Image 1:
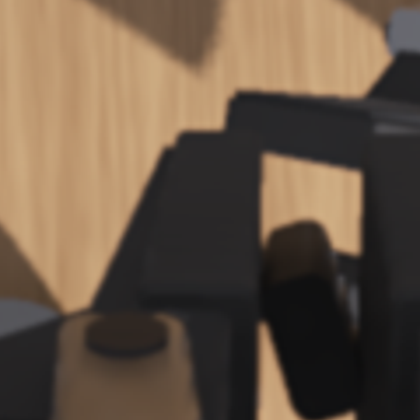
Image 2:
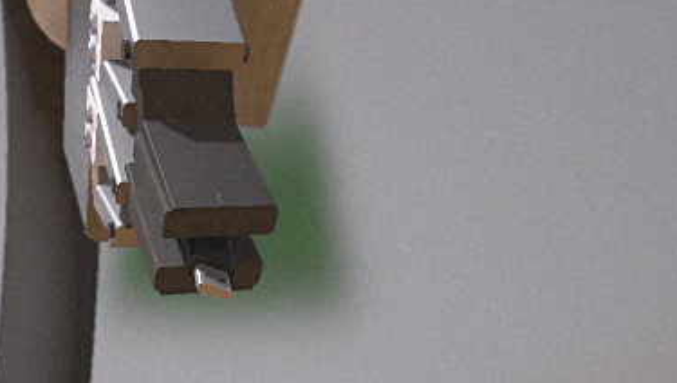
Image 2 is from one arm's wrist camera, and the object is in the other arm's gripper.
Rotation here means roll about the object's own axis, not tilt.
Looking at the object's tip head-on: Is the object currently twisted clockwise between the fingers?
Yes
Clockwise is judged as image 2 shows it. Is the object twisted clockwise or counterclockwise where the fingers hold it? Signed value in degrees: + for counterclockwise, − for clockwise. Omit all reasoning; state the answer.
-18
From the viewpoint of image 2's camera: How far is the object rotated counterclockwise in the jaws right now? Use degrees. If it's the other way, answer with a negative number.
-18
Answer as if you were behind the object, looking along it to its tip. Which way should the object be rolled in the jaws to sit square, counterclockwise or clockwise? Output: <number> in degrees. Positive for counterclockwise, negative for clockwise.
-18
